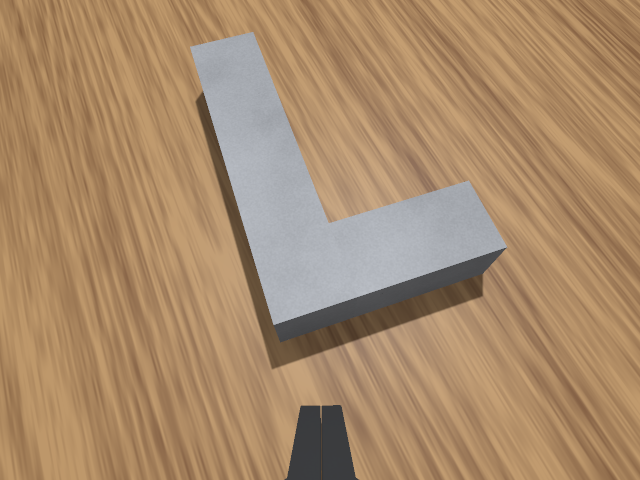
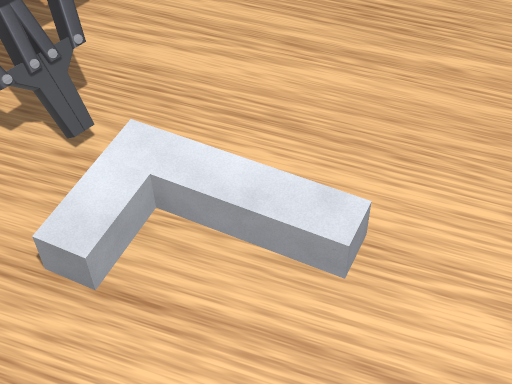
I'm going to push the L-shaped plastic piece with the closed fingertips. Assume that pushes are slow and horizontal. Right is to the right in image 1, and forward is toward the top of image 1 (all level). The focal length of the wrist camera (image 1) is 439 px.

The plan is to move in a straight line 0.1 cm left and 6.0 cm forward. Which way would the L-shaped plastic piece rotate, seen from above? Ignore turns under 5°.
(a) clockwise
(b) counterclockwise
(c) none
c
